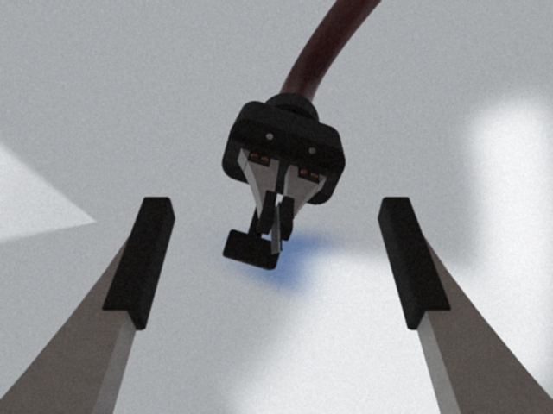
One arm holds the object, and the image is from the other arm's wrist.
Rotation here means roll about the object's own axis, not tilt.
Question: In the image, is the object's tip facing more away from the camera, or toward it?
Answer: toward

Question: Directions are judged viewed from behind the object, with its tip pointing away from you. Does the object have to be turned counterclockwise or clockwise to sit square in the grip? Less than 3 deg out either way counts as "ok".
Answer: counterclockwise

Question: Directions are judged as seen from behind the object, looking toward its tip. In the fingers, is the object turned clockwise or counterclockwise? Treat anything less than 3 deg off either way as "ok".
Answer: clockwise

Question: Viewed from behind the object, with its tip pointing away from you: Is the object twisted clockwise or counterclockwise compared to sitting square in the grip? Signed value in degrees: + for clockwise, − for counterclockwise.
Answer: 19
